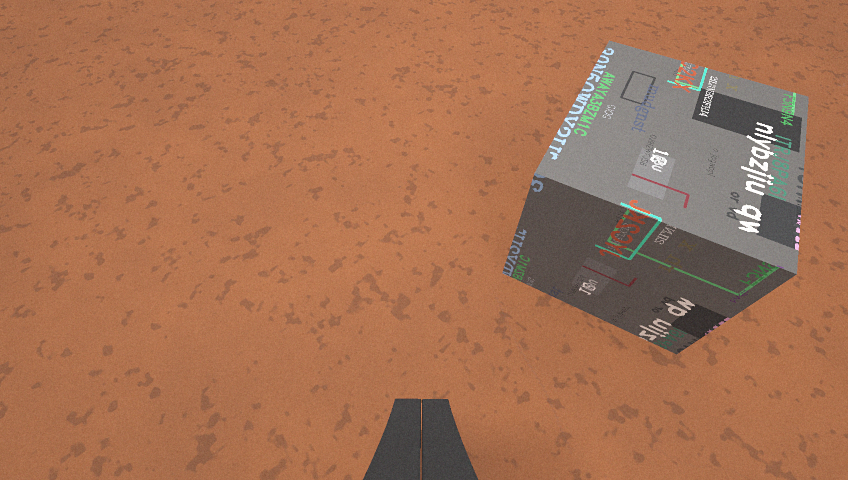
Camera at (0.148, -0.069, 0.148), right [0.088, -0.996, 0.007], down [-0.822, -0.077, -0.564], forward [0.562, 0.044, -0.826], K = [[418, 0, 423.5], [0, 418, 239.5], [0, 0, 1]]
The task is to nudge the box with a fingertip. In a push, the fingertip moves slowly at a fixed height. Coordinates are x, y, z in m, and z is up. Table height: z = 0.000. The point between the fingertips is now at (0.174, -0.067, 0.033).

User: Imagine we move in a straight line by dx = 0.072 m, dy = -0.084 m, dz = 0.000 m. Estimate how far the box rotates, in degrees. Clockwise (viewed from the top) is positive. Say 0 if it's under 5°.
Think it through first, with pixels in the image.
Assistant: The push goes from (421, 405) to (679, 212).
In the image, it goes mostly right.
The center of mass is at (641, 192). Projected to the push's height, it's at (646, 185).
The push's line passes below the center of mass.
Pushing right, below the center of mass, turns it counterclockwise.
Answer: -25
